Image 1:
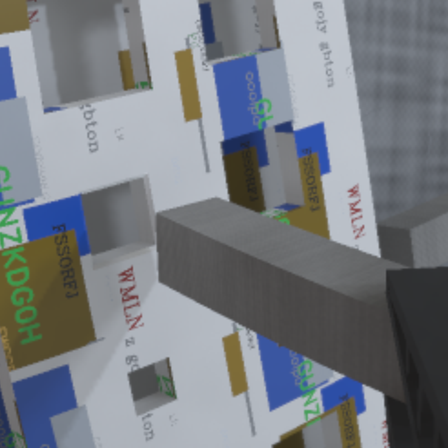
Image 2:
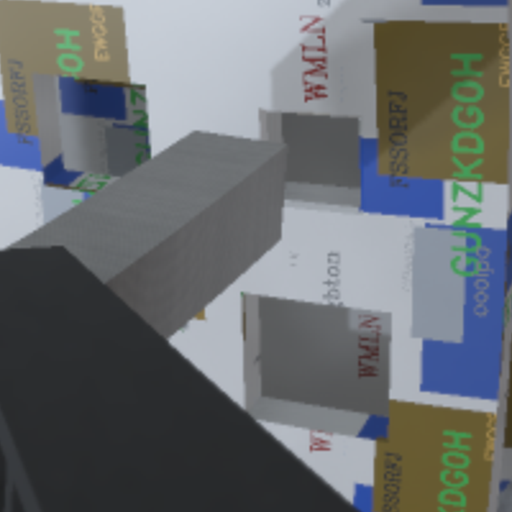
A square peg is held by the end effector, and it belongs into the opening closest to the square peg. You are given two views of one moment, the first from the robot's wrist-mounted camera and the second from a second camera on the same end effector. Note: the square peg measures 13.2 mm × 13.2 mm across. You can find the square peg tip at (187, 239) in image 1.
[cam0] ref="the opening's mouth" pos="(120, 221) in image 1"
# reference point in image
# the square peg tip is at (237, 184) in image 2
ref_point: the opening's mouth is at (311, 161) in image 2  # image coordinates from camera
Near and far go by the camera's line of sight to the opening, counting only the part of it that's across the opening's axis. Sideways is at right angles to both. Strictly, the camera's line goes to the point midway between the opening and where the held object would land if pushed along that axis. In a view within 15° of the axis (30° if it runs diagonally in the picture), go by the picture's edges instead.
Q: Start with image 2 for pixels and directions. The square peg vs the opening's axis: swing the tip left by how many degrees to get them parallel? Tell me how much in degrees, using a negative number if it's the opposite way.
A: 5

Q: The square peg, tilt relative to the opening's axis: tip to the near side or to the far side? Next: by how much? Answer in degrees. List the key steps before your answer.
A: Tip at (237, 184)
30 mm back along its center line: (128, 267)
If it were straight, that would be at (128, 300)
The difference has a component of 22.7 px to the near side
At about 6.68 px/mm, that's 22.7 / 6.68 = 3.4 mm
Its tail end leans asin(3.4 / 30) = 7° that way, so its tip points to the far side
So: Far side, 7 degrees

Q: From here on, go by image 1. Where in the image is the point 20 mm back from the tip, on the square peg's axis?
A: (262, 272)

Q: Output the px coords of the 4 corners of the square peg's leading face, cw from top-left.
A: (155, 212), (216, 196), (218, 263), (158, 281)

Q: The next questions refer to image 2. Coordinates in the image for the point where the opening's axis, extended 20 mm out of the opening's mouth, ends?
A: (253, 231)

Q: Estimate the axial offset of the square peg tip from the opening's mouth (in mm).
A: 13.6 mm

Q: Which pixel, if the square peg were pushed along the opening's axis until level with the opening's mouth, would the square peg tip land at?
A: (277, 140)

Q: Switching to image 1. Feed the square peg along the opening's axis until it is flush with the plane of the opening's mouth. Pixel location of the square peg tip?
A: (145, 228)
